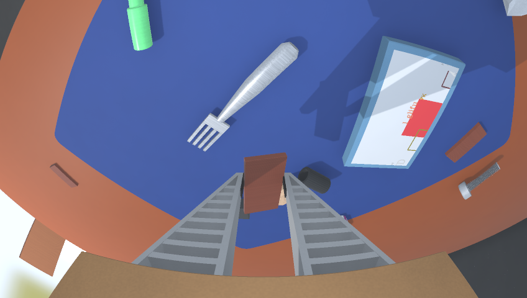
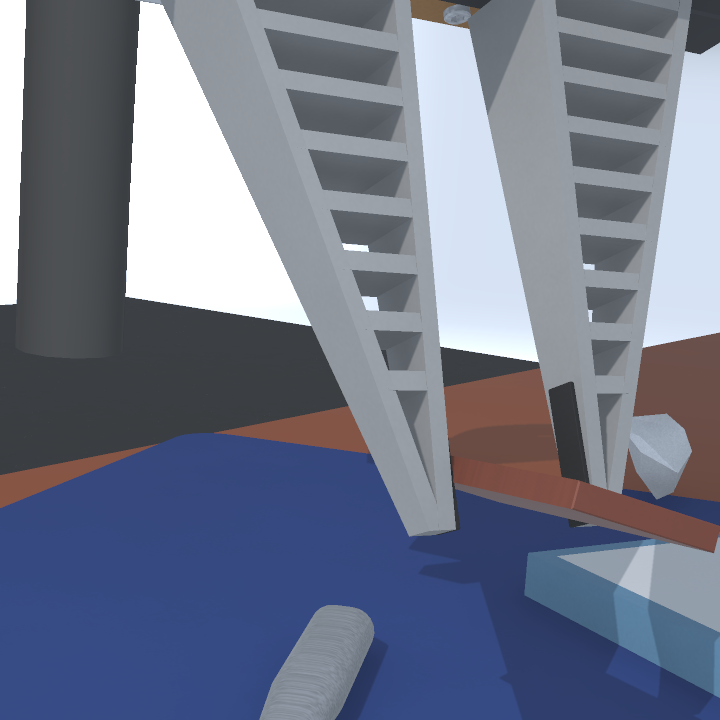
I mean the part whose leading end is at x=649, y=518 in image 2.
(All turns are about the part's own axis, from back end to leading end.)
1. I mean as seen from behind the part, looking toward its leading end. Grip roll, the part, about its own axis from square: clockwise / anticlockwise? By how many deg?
Anticlockwise, 15 degrees

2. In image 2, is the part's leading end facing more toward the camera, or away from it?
Toward

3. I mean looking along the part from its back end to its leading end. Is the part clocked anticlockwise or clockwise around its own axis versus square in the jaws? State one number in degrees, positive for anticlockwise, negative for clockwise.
+15

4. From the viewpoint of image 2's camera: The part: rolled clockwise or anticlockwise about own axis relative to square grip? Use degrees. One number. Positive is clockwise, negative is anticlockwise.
+15

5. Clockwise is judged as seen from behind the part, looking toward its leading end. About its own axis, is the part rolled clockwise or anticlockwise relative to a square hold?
Anticlockwise
